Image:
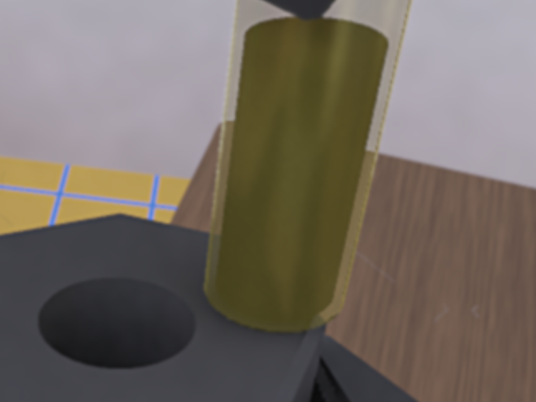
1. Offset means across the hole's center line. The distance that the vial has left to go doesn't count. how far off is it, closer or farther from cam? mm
farther, 9.1 mm
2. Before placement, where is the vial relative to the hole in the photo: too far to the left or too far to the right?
It's too far to the right.
